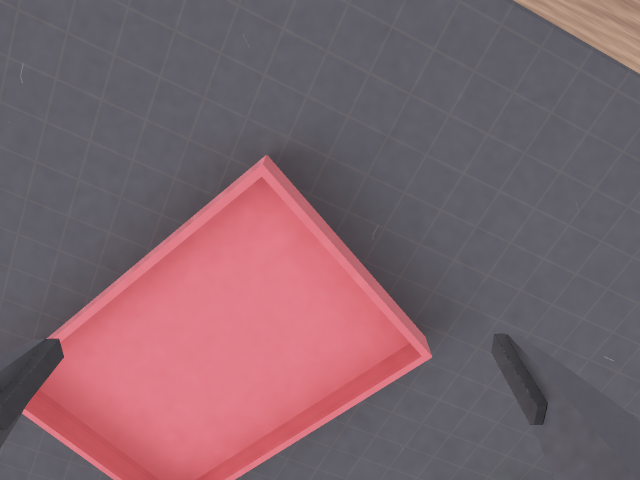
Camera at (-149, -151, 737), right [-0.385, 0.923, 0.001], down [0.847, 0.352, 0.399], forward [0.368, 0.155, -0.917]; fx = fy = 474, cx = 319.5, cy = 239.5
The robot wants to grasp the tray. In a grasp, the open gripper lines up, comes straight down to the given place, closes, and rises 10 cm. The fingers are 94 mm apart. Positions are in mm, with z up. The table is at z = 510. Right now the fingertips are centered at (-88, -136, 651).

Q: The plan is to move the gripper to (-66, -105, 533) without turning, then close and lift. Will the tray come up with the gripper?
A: No.

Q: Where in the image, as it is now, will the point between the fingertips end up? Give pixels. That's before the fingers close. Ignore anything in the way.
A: (342, 251)

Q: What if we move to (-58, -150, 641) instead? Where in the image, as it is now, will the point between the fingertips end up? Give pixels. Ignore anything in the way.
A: (186, 392)

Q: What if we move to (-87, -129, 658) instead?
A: (303, 376)

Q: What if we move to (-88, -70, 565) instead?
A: (445, 268)

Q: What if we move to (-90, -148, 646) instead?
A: (230, 306)

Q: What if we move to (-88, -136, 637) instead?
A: (282, 308)
